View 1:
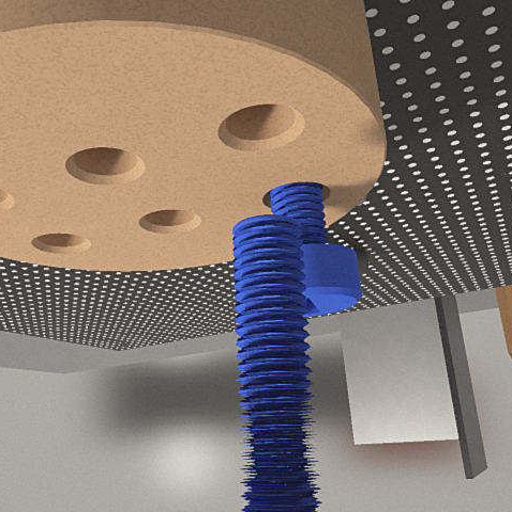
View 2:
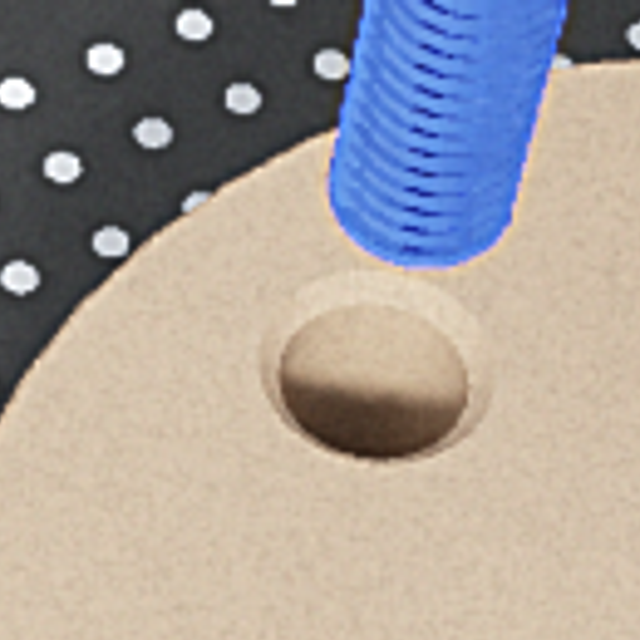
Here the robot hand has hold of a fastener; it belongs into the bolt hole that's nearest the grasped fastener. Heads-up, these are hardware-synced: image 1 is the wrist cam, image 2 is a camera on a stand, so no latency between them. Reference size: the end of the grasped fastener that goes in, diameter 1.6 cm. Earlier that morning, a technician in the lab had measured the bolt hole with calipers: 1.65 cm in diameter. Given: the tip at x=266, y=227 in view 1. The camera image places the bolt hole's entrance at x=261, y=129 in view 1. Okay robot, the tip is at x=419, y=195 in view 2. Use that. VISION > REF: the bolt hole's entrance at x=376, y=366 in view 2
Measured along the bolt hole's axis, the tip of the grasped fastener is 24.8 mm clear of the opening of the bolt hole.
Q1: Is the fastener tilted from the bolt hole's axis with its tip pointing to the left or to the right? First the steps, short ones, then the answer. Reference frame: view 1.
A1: Tip at x=266, y=227
50 mm back along its center line: x=278, y=459
If it were straight, that would be at x=288, y=458
The difference has a component of 9.6 px to the left
At about 5.04 px/mm, that's 9.6 / 5.04 = 1.9 mm
Its tail end leans asin(1.9 / 50) = 2° that way, so its tip points to the right
Answer: Right
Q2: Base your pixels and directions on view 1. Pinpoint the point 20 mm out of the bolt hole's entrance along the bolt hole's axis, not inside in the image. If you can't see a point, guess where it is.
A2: x=268, y=207
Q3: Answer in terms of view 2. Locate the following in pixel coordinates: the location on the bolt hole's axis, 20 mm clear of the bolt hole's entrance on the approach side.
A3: x=410, y=222
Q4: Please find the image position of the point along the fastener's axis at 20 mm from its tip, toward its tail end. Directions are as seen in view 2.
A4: x=455, y=46
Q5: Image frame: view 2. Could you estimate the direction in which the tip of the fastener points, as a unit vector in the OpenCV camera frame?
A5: [-0.02, 0.42, 0.91]
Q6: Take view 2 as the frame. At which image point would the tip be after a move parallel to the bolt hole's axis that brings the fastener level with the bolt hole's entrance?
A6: x=377, y=375
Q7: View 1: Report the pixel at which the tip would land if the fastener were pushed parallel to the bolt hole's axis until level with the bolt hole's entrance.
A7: x=257, y=129
